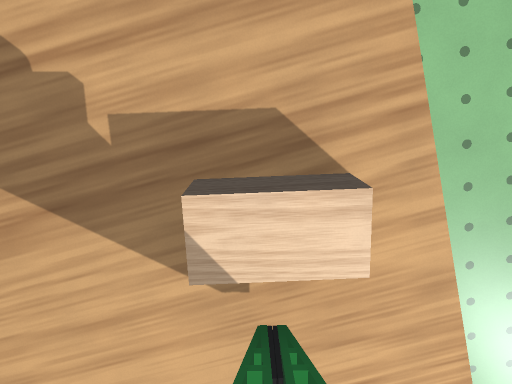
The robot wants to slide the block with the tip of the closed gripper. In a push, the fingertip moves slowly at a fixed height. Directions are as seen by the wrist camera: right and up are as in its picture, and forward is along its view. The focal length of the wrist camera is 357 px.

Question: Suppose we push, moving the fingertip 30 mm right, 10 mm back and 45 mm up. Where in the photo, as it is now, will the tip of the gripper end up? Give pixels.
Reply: [338, 240]

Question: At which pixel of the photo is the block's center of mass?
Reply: [275, 224]

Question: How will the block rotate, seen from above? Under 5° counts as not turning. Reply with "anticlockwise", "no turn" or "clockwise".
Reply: anticlockwise
